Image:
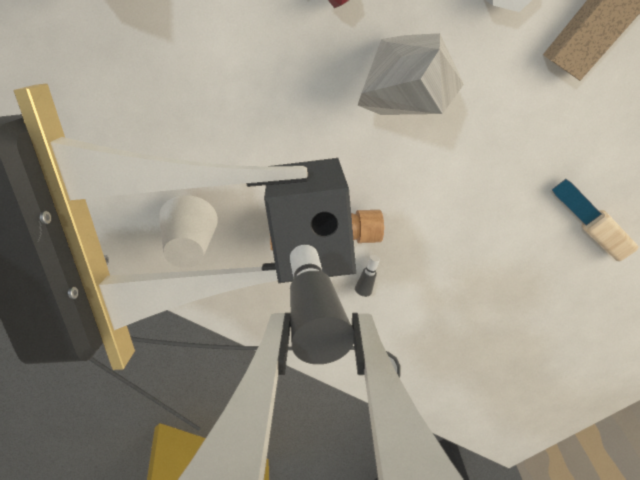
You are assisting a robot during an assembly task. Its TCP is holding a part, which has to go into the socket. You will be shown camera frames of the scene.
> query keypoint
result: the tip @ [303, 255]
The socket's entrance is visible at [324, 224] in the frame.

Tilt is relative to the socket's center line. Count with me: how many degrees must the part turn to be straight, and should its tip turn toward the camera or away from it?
9 degrees, away from the camera.
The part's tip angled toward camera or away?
toward
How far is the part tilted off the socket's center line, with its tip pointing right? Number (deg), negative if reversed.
-5
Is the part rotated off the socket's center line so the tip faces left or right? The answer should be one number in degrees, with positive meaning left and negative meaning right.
5
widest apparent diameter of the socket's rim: 26 px
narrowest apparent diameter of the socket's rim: 24 px
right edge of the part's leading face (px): [316, 253]
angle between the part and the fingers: 16 deg
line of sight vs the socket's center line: 23 deg
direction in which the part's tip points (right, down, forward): [-0.16, -0.54, 0.83]
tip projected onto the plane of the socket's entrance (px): [301, 225]
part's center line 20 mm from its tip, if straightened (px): [305, 286]
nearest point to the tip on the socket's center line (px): [329, 254]
